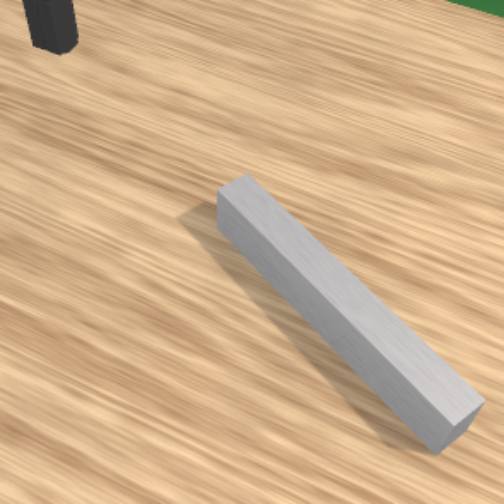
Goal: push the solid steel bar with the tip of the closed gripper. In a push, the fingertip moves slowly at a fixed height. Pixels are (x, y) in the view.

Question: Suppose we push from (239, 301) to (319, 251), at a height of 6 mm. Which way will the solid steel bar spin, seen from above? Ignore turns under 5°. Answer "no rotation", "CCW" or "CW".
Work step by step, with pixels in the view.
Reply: In the view, it goes mostly right.
The center of mass is at (333, 302). Projected to the push's height, it's at (331, 313).
The push's line passes above the center of mass.
Pushing right, above the center of mass, turns it clockwise.
Answer: CW
